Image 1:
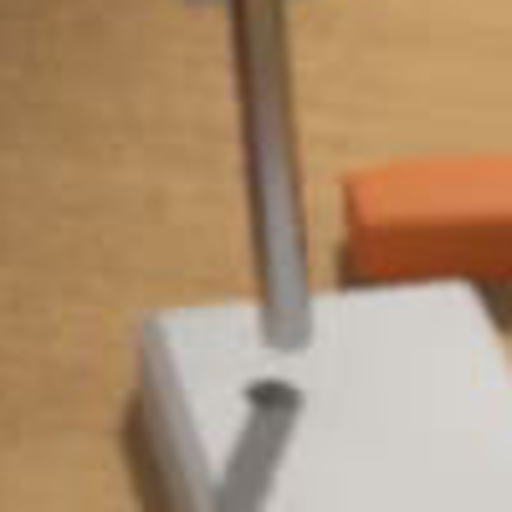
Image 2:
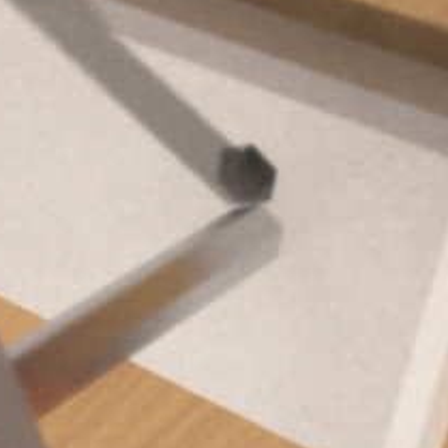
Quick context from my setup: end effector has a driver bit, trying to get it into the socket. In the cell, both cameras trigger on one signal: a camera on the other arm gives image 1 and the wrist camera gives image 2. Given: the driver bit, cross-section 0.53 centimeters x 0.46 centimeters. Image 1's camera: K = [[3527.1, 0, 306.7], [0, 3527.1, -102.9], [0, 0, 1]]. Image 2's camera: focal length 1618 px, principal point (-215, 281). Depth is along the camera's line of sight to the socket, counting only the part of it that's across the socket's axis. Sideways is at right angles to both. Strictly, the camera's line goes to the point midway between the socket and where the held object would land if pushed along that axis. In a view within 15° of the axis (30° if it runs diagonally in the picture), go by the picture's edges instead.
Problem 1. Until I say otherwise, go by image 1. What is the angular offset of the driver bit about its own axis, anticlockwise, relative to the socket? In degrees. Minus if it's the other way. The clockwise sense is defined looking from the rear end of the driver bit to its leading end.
1

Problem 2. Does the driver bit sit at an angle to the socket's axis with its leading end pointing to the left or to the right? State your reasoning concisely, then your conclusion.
Leading end at (288, 342)
30 mm back along its center line: (262, 67)
If it were straight, that would be at (292, 63)
The difference has a component of 29.8 px to the left
At about 10.8 px/mm, that's 29.8 / 10.8 = 2.8 mm
Its rear end leans asin(2.8 / 30) = 5° that way, so its leading end points to the right
=> Right

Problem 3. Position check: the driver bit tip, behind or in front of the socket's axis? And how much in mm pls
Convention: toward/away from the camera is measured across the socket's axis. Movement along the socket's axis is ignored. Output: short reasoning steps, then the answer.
Image 1: leading end at (288, 342), socket at (270, 393)
Image 2: leading end at (257, 231), socket at (246, 175)
Let g be the gap along the axis, d the offset away from image 1's camera, and s the offset to the right in image 1
s ≈ 1.7 mm
In image 1 it looks 4.9 mm out along the axis: 0.85 g + 0.53 d = 4.9
In image 2 it looks 4.2 mm across the axis (down is positive): 0.92 d + 0.4 s = 4.2
Solving: g = 3.4 mm, d = 3.8 mm
=> Behind, 3.8 mm

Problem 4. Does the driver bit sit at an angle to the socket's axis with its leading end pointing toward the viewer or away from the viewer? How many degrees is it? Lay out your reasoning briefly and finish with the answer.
If it were straight, the driver bit would be seen about 59° from end-on
It's seen about 57° from end-on
Its rear end leans 59 - 57 = 2° toward the viewer, so its leading end points away from the viewer
=> Away, 2°

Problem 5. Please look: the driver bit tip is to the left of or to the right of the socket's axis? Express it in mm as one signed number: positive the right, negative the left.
1.7

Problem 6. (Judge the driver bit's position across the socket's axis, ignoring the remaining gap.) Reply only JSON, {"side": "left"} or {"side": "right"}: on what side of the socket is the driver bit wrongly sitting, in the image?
{"side": "right"}
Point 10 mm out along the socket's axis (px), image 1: (271, 303)
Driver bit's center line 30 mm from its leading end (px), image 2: (46, 366)
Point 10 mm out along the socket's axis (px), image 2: (182, 222)
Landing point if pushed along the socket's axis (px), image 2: (278, 215)
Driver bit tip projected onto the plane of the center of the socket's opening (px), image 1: (287, 372)

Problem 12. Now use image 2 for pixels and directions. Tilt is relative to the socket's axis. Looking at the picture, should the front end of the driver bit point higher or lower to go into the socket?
higher
